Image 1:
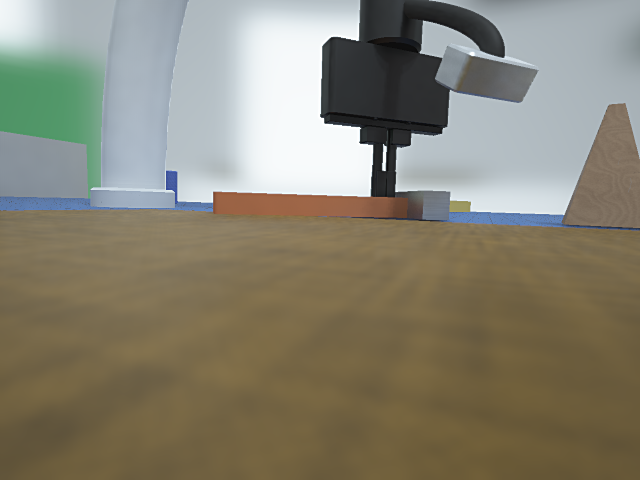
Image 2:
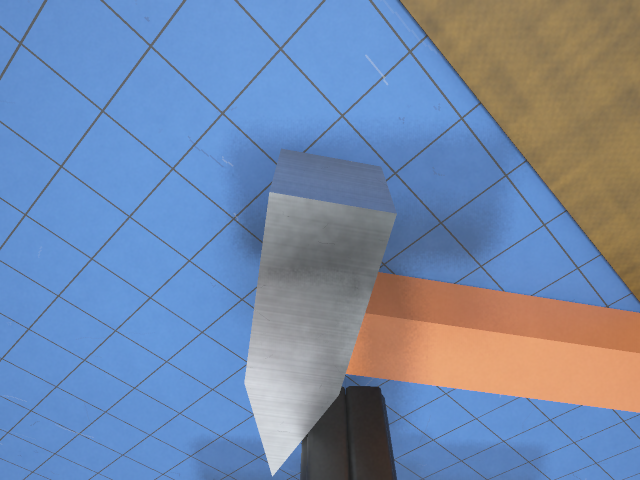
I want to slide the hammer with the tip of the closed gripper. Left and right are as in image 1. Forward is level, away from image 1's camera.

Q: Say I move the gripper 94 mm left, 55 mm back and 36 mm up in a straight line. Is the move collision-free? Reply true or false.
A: true
